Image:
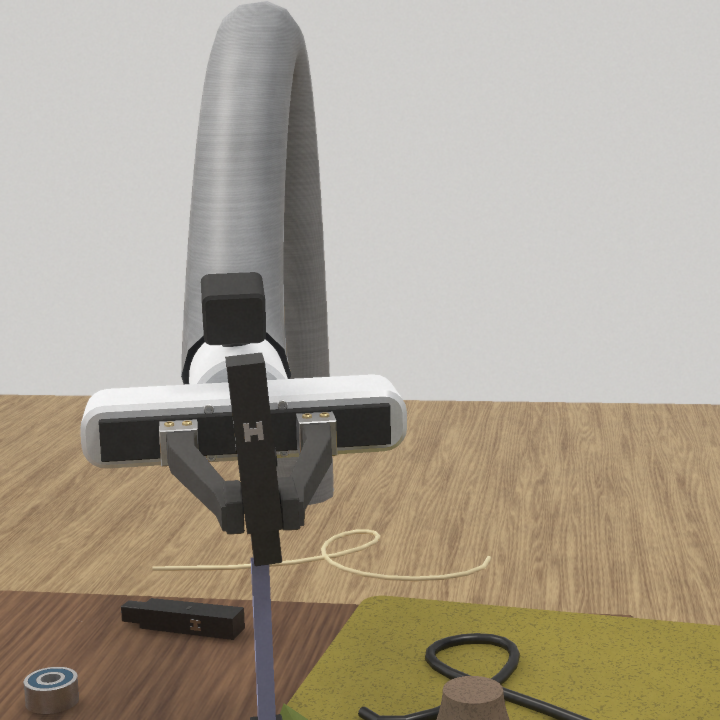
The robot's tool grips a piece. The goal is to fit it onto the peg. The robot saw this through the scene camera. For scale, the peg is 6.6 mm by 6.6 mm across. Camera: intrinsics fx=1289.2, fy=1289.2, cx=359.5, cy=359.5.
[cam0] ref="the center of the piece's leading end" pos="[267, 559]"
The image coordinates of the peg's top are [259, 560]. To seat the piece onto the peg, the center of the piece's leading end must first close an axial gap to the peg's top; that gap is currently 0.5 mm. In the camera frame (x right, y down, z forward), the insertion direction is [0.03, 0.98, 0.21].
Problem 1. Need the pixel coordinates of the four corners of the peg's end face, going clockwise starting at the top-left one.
[250, 557], [267, 556], [269, 562], [251, 563]
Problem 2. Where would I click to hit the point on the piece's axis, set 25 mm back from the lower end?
[260, 497]
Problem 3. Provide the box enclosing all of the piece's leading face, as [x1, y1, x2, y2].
[253, 553, 282, 566]
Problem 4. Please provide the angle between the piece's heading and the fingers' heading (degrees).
90 degrees
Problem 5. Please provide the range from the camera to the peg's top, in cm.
49.7 cm
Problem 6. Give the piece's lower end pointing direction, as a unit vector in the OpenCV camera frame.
[0.09, 0.97, 0.22]
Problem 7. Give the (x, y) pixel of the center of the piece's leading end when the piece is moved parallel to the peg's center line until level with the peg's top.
[267, 561]
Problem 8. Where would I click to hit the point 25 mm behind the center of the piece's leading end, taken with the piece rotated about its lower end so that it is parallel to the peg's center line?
[265, 496]
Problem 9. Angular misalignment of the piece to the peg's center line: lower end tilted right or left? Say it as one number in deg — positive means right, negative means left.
4
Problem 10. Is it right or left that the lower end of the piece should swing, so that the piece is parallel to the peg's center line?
Left
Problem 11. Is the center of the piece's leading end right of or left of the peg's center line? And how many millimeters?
Right, 3 mm
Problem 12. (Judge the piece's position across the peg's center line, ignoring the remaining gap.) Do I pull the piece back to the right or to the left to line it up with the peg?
left
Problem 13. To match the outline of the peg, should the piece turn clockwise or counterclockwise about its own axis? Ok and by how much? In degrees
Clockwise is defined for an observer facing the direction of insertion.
Counterclockwise, 1 degree
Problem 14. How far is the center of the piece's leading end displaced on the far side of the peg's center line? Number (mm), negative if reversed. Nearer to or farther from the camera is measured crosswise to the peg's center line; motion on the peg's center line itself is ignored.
-2
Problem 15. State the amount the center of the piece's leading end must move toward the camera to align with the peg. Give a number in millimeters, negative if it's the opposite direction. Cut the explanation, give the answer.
-2
